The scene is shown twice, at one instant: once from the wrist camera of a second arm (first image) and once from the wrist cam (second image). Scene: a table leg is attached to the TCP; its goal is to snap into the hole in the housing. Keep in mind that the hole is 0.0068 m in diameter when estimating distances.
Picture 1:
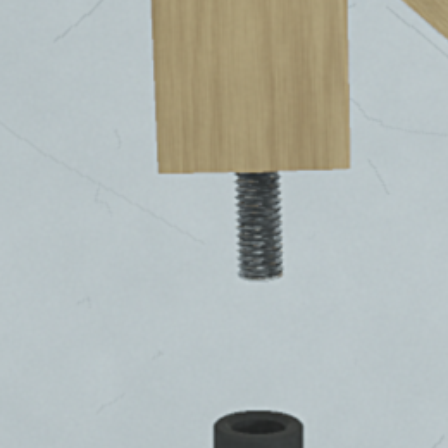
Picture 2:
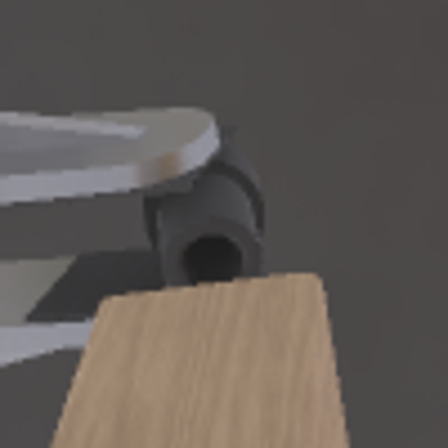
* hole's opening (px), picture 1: x=258, y=423
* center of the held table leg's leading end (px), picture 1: x=260, y=276
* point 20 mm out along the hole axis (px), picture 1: x=258, y=260
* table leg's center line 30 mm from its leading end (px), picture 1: x=253, y=32
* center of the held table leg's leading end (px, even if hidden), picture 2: x=236, y=327
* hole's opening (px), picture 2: x=212, y=265
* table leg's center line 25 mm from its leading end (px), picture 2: x=216, y=435
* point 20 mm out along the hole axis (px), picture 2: x=224, y=336
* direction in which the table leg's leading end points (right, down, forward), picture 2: [0.16, -0.38, 0.91]
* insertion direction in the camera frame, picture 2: [0.02, -0.39, 0.92]
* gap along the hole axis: 17.9 mm
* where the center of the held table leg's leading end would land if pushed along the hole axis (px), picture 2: x=224, y=264
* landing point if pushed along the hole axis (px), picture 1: x=260, y=419

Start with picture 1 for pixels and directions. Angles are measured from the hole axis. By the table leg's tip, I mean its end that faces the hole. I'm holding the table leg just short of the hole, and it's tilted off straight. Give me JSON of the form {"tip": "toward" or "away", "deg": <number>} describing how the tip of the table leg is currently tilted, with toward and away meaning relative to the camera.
{"tip": "away", "deg": 8.1}

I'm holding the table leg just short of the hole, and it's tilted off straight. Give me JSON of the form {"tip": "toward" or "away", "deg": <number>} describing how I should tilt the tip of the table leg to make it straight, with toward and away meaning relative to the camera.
{"tip": "toward", "deg": 8.1}

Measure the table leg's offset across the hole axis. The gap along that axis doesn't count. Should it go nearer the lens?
Yes
